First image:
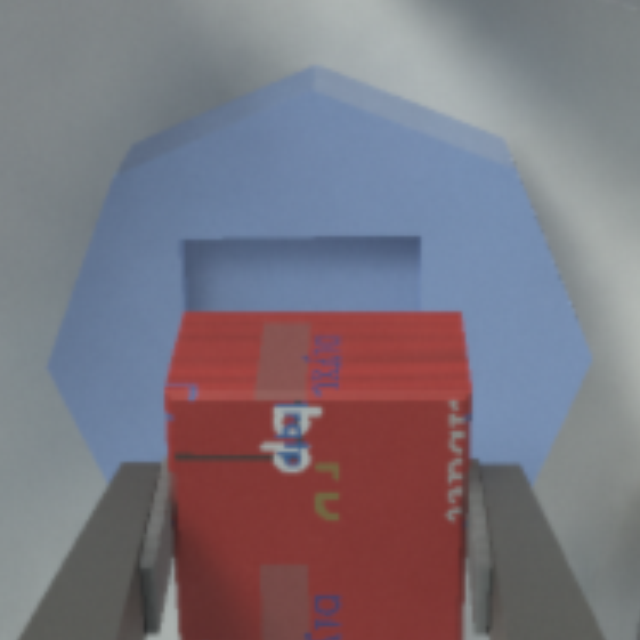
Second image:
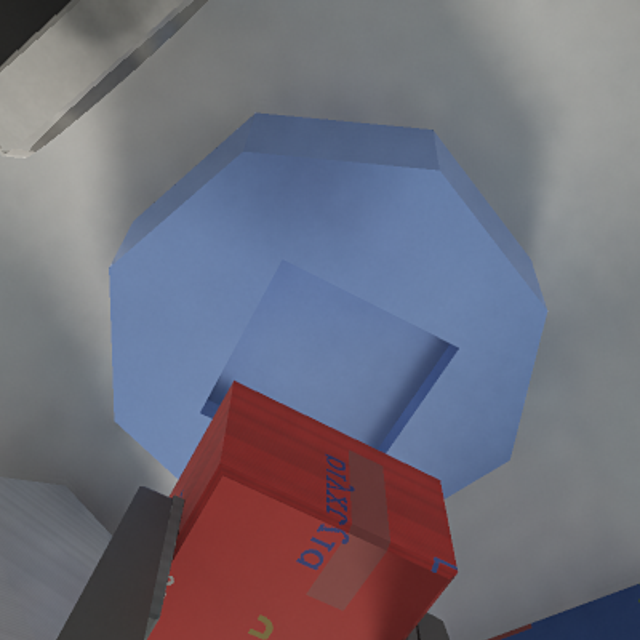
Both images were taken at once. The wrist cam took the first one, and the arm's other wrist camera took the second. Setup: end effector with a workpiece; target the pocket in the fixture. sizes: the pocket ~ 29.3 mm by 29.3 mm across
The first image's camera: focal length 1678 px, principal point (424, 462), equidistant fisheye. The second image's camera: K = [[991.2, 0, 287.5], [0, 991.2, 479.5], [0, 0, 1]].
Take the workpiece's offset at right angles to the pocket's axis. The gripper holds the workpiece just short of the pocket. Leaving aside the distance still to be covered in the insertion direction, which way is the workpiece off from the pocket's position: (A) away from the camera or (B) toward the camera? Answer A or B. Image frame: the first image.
B

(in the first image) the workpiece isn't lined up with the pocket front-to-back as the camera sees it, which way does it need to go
back, away from the camera

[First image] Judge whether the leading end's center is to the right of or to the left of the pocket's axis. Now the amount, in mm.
right, 2.9 mm

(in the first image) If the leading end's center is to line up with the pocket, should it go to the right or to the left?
left

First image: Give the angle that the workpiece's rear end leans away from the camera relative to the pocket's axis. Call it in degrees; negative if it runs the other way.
4
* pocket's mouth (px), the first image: (303, 351)
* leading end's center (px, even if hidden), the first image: (323, 431)
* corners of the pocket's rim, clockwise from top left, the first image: (179, 239), (421, 235), (421, 458), (191, 461)
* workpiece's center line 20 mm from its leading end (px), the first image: (319, 527)
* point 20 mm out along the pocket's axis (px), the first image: (297, 410)
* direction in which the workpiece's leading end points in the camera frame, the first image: [-0.03, -0.47, 0.88]
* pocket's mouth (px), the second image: (325, 381)
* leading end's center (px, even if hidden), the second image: (284, 513)
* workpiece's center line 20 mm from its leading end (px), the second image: (279, 615)
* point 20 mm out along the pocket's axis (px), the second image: (320, 455)
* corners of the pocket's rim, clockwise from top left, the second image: (282, 259), (459, 348), (362, 487), (199, 413)
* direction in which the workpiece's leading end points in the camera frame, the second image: [0.03, -0.53, 0.85]
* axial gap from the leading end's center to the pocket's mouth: 32.3 mm
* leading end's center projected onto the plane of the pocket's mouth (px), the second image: (299, 384)
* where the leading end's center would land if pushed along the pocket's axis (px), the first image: (328, 332)

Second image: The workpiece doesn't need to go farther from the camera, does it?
No, it doesn't.
